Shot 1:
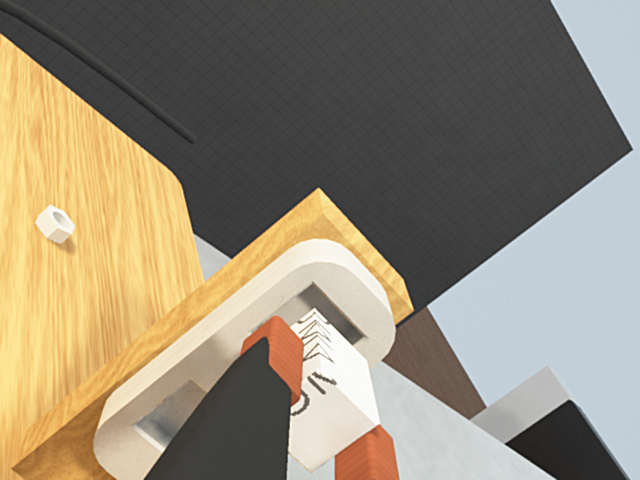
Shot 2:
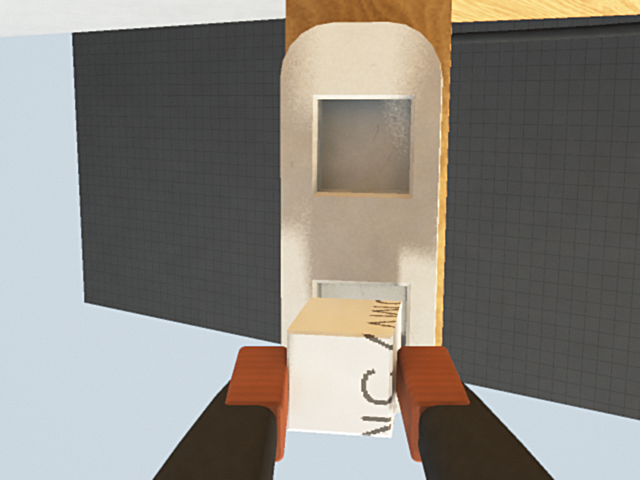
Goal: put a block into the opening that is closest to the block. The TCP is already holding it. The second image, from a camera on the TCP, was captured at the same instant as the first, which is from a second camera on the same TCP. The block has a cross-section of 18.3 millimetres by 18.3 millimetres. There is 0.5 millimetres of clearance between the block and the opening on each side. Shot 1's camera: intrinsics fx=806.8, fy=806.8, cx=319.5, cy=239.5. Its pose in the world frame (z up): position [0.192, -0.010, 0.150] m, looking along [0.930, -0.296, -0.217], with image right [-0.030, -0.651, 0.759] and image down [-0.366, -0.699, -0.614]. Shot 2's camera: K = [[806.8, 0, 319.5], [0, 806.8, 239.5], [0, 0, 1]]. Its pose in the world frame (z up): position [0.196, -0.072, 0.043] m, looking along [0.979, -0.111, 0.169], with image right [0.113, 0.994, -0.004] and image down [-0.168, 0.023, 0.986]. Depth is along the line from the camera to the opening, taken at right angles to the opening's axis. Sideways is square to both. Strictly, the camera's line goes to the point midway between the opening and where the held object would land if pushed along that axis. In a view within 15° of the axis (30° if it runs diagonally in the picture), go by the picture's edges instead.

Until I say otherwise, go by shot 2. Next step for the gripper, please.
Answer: It's lined up and straight, so guide it straight in.
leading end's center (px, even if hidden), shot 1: (310, 357)
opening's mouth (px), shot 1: (307, 336)
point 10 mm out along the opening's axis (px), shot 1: (309, 358)
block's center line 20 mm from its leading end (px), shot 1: (314, 409)
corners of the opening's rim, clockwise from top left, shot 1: (250, 334), (312, 285), (364, 338), (303, 384)
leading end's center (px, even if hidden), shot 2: (355, 342)
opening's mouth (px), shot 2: (360, 329)
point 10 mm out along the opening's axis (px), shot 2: (355, 342)
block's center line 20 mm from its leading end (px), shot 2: (342, 375)
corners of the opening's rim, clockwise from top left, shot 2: (316, 283), (406, 287), (404, 375), (315, 370)
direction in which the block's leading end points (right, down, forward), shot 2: [0.16, -0.17, 0.97]
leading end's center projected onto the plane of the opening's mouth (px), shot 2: (360, 329)
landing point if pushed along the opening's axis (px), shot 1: (308, 336)
